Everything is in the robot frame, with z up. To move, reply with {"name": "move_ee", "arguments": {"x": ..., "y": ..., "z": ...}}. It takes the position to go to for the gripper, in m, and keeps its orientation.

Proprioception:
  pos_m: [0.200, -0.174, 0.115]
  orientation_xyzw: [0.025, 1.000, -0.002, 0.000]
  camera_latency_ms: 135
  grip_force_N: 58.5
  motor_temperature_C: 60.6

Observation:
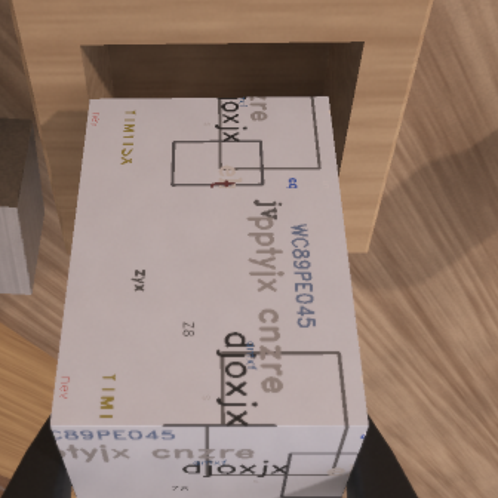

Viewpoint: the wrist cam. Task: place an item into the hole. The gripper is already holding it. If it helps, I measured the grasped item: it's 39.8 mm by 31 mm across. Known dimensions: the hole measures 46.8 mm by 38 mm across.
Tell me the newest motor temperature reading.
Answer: 60.6 C
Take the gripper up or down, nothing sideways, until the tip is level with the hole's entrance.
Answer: {"name": "move_ee", "arguments": {"x": 0.200, "y": -0.174, "z": 0.109}}
